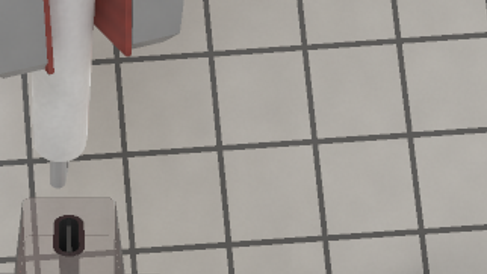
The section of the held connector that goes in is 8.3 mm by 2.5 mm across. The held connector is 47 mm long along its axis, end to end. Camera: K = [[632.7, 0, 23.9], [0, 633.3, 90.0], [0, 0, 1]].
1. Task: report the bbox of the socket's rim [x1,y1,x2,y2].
[58, 218, 79, 252]

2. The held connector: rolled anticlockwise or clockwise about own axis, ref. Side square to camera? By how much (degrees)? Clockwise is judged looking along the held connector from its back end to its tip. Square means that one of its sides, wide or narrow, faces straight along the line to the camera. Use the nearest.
7.8 degrees clockwise

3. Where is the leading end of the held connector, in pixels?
(60, 169)

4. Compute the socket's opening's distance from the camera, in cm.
10.2 cm

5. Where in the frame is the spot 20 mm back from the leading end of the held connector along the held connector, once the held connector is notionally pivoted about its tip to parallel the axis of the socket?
(57, 50)

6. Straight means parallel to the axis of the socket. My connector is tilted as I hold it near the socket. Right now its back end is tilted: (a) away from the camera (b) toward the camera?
b

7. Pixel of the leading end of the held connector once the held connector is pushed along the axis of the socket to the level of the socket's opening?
(61, 217)

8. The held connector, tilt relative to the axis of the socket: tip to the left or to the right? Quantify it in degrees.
1.5 degrees left

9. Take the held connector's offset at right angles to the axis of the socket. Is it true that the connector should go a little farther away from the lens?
No

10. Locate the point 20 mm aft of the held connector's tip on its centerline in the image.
(61, 72)

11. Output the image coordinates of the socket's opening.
(68, 234)

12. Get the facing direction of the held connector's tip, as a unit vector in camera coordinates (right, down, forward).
[0.03, 0.75, 0.66]

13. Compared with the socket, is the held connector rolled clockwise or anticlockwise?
clockwise
